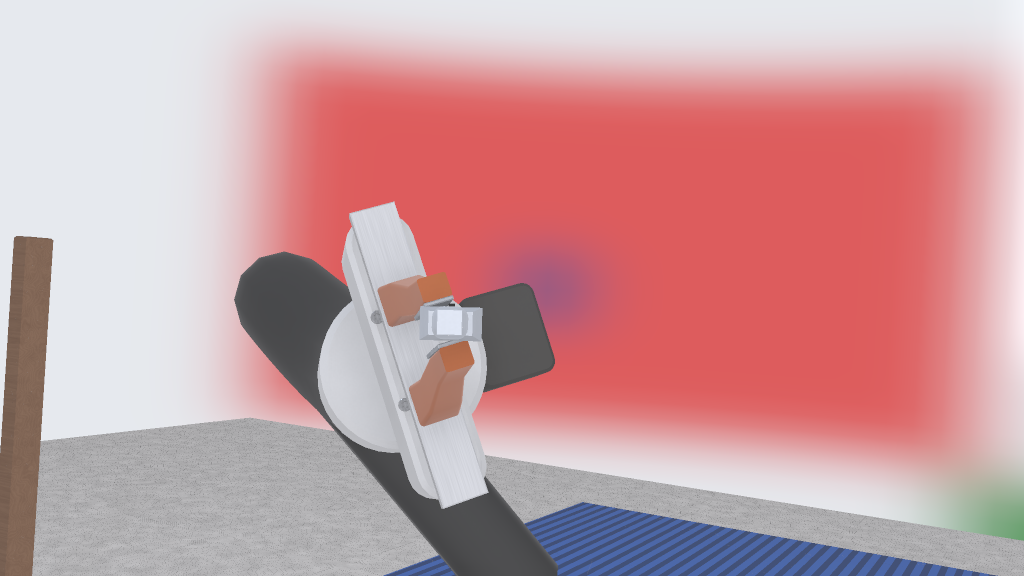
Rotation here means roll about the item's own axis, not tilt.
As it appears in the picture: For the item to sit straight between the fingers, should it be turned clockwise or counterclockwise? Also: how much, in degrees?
Counterclockwise, 20°
